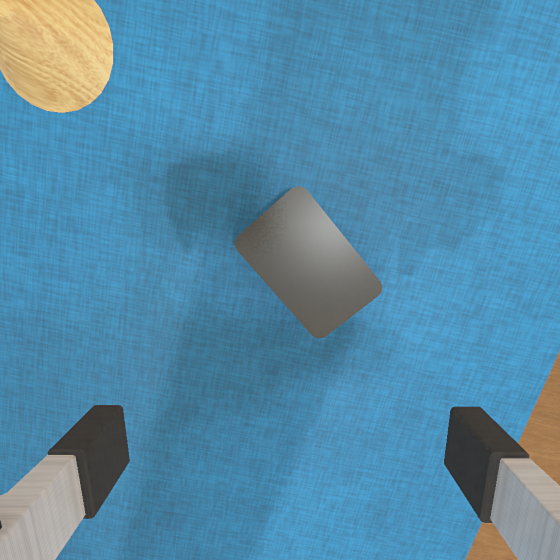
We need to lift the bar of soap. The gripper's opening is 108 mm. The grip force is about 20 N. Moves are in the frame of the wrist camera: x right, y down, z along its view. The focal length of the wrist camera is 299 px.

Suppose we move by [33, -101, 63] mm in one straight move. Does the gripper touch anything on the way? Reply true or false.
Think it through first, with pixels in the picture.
Path of the gripper's tip: [285, 435] to [343, 191]
Height above the table: 107 mm to 24 mm
Nothing is in the way.
Answer: false

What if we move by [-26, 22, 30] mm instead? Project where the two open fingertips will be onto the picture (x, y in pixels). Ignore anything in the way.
[103, 448] and [348, 449]

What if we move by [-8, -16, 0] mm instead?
[103, 387] and [422, 388]

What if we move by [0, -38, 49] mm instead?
[176, 308] and [391, 307]

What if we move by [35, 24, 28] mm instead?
[241, 455] and [492, 457]

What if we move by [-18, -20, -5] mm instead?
[64, 381] and [400, 382]

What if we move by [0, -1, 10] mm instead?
[141, 417] and [430, 419]

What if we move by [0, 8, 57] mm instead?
[181, 393] and [386, 394]
